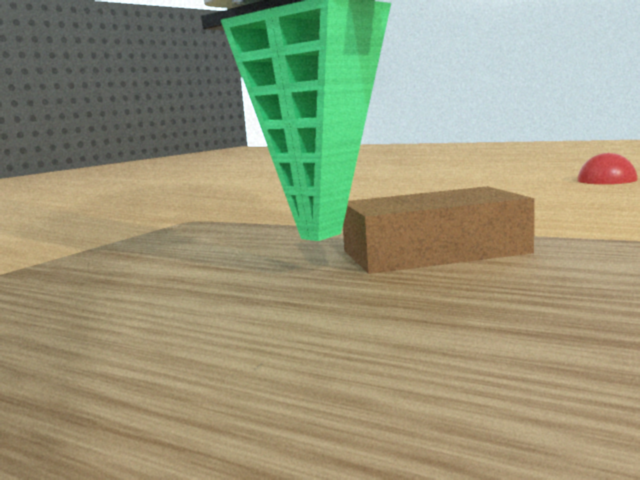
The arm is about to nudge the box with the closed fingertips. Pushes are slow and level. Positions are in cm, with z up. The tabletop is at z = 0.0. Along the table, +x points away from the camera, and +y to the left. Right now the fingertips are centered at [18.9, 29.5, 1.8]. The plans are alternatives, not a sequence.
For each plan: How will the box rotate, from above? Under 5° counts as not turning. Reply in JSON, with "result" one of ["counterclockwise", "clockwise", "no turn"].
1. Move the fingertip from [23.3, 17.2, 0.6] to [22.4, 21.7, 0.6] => {"result": "no turn"}
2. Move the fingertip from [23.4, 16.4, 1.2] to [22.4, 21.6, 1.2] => {"result": "no turn"}
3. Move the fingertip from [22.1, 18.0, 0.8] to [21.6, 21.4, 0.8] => {"result": "no turn"}
